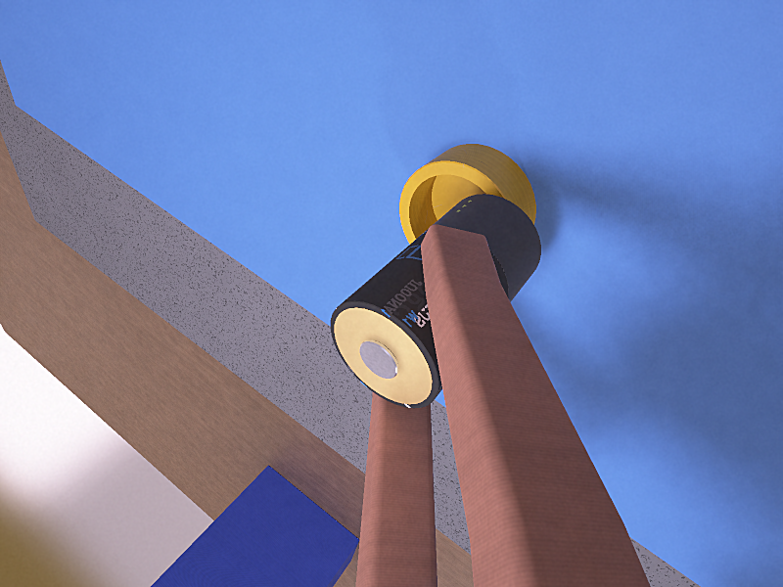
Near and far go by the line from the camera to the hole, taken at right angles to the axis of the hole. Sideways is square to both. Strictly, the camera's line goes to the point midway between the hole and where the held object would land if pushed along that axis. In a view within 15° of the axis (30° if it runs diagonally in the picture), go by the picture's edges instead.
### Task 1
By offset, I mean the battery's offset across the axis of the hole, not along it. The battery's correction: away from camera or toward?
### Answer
Away from the camera.
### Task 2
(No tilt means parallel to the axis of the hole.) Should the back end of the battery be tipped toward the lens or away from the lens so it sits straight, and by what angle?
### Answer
Toward the lens, 4°
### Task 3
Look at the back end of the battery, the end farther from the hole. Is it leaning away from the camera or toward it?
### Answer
Away
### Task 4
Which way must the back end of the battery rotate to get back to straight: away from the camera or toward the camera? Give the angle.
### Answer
Toward the camera, 4°
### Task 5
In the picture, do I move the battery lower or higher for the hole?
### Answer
Move it higher in the picture.
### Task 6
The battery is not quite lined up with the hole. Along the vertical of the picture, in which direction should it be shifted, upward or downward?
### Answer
Upward
